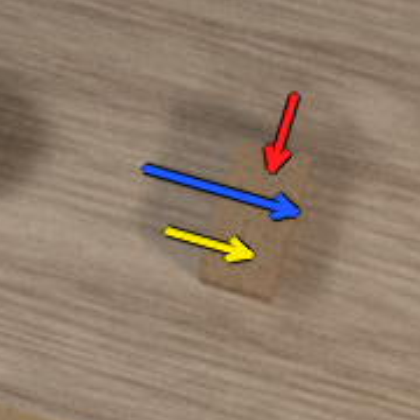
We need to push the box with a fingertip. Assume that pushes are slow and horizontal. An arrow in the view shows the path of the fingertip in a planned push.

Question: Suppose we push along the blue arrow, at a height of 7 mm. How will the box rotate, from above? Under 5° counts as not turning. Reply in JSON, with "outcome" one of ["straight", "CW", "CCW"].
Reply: {"outcome": "CW"}

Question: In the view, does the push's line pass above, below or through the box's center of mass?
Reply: Above it

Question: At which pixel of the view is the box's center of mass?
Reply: (255, 222)

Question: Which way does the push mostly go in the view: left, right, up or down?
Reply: right
